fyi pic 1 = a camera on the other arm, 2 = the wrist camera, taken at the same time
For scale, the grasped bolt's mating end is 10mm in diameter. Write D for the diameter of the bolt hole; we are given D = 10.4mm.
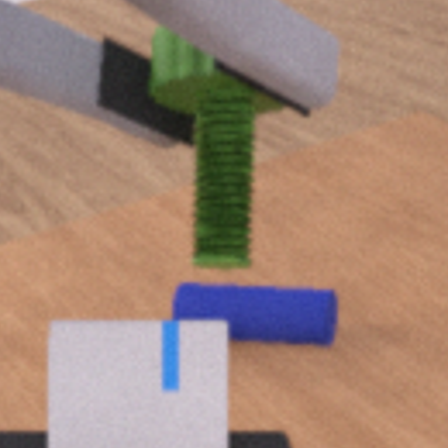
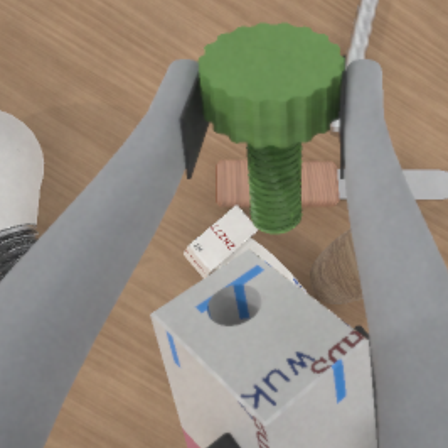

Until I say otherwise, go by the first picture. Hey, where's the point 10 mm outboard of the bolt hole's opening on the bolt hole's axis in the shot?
(142, 288)
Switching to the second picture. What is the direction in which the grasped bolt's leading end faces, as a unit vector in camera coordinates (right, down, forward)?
[-0.04, 0.82, 0.57]
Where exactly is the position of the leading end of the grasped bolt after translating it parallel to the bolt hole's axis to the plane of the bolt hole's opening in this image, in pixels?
(284, 269)
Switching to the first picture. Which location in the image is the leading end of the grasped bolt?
(221, 265)
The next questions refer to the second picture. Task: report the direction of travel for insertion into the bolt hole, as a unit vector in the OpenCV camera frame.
[0.06, 0.86, 0.51]
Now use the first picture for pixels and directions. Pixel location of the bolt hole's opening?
(142, 350)
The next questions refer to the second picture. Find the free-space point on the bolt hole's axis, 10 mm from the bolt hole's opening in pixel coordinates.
(226, 265)
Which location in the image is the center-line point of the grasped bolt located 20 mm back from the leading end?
(274, 134)
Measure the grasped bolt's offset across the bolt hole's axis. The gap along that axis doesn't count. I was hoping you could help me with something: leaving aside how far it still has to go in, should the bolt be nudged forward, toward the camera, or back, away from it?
forward
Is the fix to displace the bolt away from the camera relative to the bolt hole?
No
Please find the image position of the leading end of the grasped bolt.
(276, 216)
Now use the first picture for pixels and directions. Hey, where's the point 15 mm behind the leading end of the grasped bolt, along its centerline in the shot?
(224, 170)
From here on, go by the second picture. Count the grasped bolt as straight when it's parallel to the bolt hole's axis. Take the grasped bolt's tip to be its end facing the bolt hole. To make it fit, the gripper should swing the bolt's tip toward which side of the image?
Right
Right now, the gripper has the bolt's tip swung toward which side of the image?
Left
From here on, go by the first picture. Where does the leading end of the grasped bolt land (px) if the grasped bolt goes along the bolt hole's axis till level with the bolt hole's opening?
(221, 351)
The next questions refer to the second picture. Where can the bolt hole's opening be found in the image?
(234, 304)
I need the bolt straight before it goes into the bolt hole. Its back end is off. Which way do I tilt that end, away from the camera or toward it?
Away from the camera.
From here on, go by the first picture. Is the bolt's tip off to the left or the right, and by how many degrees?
The left, 2°
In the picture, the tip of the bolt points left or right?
left
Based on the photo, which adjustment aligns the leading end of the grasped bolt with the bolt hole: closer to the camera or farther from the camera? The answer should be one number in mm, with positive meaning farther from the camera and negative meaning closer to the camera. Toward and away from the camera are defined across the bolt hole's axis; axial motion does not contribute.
-0.4
